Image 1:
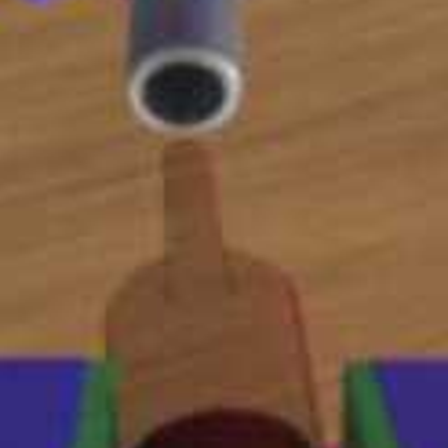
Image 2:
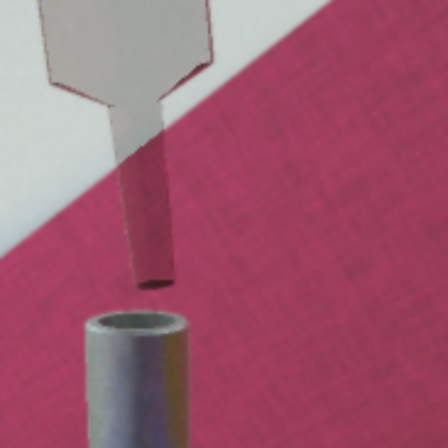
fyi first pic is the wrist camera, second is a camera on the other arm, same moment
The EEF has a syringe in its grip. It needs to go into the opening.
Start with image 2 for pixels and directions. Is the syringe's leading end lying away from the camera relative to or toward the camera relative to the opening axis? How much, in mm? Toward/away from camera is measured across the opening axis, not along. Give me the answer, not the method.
away, 5.0 mm
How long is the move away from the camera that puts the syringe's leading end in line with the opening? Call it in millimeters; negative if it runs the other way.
-5.0
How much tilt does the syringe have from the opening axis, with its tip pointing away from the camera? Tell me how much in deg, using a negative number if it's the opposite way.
3
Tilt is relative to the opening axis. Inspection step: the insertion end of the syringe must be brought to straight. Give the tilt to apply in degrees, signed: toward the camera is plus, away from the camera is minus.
3°
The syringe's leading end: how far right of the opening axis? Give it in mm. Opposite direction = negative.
2.0
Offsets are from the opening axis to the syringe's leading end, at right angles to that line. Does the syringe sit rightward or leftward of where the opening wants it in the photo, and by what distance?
Rightward, 2.0 mm
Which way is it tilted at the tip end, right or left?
right
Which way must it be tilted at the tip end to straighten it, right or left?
left
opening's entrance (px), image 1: (183, 94)
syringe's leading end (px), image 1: (185, 155)
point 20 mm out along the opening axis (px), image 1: (183, 245)
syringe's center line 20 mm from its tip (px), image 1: (200, 296)
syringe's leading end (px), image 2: (155, 284)
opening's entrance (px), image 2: (137, 320)
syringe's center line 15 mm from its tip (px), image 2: (139, 149)
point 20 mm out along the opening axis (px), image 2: (134, 131)
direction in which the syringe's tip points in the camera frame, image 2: [0.12, 0.93, 0.35]
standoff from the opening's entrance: 3.0 mm
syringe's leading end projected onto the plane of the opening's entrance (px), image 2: (155, 310)
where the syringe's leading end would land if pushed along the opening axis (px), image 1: (185, 134)
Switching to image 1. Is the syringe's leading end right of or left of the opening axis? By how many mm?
right, 0.2 mm
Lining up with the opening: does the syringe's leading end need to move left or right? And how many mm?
left, 0.2 mm
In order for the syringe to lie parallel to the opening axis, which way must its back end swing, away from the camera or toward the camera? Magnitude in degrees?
away, 5°
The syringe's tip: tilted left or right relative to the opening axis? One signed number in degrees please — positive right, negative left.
-4
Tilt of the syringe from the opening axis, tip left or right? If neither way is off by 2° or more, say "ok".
left
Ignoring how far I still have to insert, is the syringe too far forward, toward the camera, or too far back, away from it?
It's too far back.
